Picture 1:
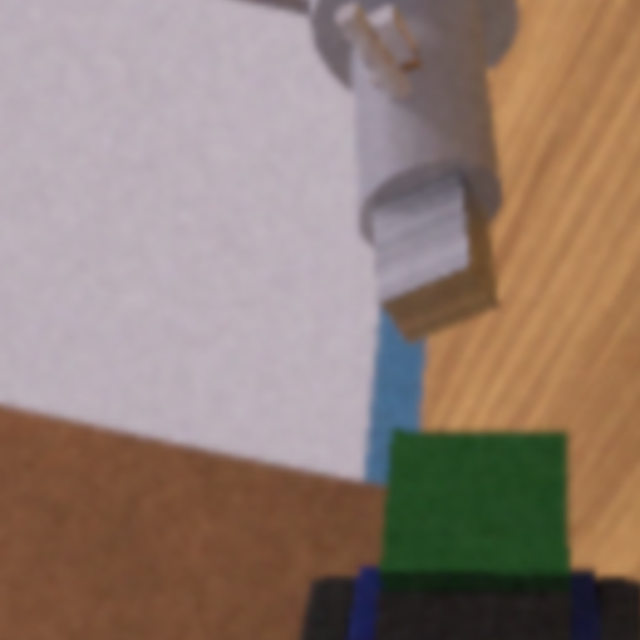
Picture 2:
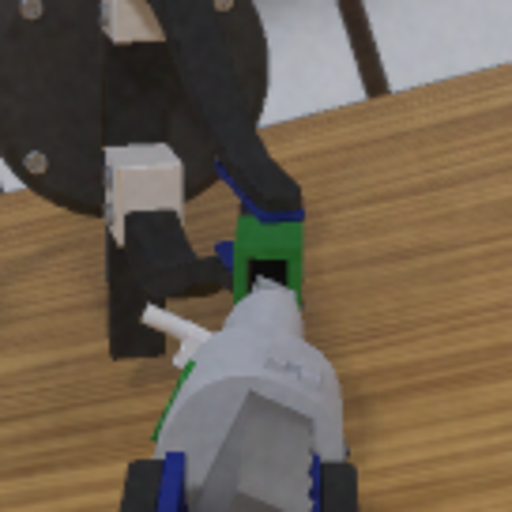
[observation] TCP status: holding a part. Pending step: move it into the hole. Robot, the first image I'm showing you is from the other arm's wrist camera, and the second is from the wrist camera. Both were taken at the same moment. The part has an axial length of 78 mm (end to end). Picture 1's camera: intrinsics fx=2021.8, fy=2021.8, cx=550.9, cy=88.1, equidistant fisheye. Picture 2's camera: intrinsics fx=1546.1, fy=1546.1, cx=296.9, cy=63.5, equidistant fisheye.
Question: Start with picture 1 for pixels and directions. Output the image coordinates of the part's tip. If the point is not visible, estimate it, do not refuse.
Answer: (438,306)
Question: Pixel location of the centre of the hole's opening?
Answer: (481,477)
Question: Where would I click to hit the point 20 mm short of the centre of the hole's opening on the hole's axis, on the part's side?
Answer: (488,290)
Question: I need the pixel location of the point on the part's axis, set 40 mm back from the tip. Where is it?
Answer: (415,20)
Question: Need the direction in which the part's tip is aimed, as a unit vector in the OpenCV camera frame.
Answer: [0.10, 0.57, -0.82]
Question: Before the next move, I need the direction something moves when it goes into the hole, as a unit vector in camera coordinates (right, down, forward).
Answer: [0.00, 0.57, -0.82]
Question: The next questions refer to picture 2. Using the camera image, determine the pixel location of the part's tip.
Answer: (263,310)
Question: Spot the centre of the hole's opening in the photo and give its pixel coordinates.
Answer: (267,287)
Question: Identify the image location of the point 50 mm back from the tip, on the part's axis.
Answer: (247,452)
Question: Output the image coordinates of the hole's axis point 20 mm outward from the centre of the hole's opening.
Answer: (263,343)
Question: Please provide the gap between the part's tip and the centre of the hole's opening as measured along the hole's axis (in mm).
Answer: 18.1 mm
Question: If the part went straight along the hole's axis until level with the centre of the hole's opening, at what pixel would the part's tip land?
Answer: (267,261)
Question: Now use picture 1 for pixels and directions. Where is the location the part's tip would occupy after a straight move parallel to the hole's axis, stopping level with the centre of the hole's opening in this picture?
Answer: (427,477)
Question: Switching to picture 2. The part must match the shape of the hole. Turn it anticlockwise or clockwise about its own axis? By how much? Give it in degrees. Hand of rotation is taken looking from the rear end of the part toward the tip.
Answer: anticlockwise, 25.0 deg
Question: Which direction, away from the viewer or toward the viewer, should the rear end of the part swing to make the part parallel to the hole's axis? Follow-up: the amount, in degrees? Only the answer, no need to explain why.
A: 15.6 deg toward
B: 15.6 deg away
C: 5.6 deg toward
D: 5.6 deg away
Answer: D
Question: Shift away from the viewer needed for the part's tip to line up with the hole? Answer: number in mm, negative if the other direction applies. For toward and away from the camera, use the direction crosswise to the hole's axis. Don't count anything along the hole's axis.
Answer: 3.7
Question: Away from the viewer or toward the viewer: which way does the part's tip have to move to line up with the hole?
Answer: away
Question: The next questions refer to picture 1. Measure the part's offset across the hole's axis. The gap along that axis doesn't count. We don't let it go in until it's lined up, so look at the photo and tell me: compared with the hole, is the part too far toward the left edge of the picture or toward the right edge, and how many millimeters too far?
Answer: Toward the left edge, 3.7 mm
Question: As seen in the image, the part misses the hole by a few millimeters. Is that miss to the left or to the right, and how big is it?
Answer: To the left, 3.7 mm
